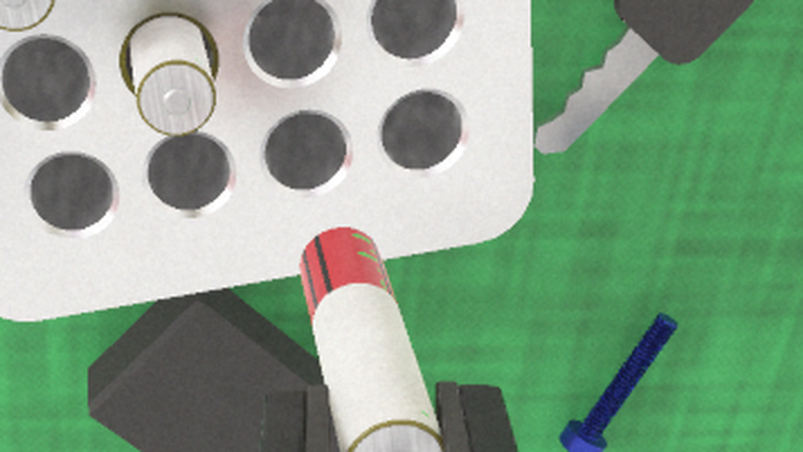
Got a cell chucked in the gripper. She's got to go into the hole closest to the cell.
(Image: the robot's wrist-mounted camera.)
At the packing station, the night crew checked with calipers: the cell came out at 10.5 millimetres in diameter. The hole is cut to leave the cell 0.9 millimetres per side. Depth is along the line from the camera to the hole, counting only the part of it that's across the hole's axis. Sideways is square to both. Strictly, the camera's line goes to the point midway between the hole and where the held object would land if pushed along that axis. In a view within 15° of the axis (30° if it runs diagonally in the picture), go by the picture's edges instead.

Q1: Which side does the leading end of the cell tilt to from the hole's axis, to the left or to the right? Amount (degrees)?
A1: 2 degrees right
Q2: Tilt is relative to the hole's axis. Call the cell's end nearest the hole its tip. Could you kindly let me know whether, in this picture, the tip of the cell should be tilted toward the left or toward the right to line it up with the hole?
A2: The tip should be tilted toward the left.
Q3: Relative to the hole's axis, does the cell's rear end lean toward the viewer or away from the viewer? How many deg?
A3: 1 degree toward
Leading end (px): x=339, y=262
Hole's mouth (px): x=306, y=154
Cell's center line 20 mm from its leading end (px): x=362, y=342
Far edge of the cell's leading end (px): x=351, y=294
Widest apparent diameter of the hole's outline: 83 px
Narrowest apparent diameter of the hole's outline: 75 px
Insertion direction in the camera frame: [-0.11, -0.54, 0.83]
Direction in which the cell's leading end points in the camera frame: [-0.07, -0.53, 0.84]
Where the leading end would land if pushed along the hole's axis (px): x=305, y=167
